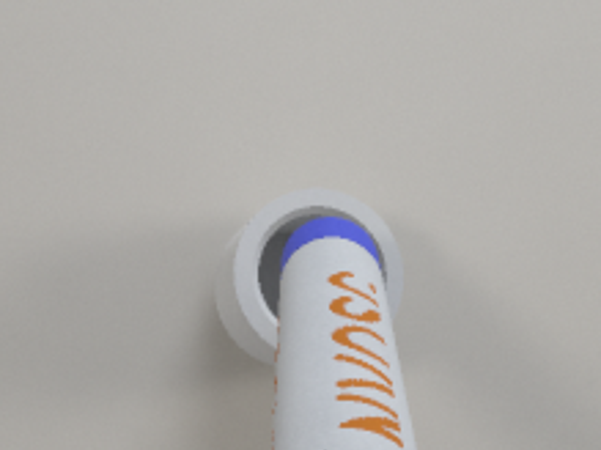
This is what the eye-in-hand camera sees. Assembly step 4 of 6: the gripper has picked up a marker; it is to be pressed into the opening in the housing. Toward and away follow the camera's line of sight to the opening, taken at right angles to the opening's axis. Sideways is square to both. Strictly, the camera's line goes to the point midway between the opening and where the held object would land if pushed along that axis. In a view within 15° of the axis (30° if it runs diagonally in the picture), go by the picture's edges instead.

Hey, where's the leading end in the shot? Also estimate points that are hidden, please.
(329, 261)
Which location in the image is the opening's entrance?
(320, 274)
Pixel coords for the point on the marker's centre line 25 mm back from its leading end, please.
(333, 312)
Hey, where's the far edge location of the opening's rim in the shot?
(371, 245)
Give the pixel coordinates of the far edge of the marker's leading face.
(369, 246)
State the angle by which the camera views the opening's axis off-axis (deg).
16
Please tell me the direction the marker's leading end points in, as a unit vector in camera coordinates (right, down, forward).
[0.00, -0.32, 0.95]
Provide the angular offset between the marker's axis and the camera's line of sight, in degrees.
18
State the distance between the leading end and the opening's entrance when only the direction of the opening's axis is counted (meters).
0.0106
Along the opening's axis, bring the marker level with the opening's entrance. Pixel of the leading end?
(315, 270)
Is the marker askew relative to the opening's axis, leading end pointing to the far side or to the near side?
far side
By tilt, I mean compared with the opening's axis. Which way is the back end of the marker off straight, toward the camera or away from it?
Toward the camera, by 25°.
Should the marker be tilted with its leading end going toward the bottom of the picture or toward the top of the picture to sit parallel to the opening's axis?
down
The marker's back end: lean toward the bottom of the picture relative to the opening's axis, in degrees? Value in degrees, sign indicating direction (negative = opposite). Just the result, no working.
17
